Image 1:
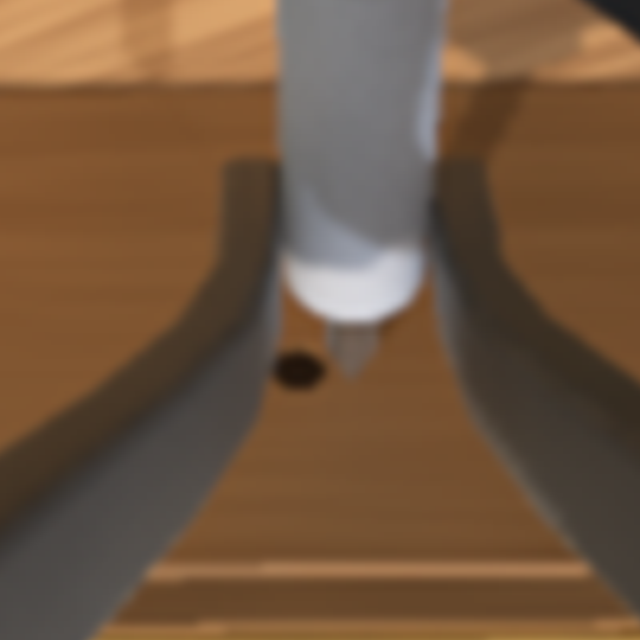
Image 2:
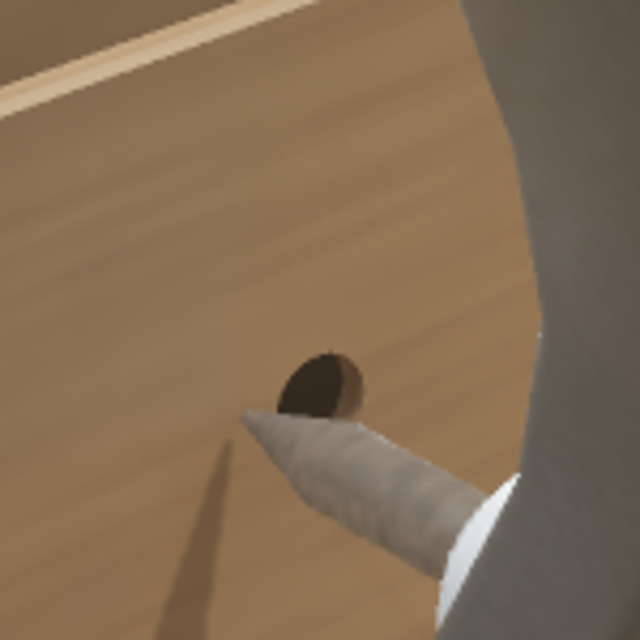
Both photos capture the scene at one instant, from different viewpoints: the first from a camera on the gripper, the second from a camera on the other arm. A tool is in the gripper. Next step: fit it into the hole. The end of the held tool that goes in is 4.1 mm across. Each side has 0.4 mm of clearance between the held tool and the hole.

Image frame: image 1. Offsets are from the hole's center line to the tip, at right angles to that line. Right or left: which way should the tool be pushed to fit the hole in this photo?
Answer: It should be pushed to the left.

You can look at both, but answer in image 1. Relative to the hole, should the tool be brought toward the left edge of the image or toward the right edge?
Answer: It should be brought toward the left edge.

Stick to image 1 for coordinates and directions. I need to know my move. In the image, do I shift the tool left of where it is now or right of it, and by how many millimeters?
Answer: Left of it, 4 mm

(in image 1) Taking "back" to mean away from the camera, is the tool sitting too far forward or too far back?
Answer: too far forward

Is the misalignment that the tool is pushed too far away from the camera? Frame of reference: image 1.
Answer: No
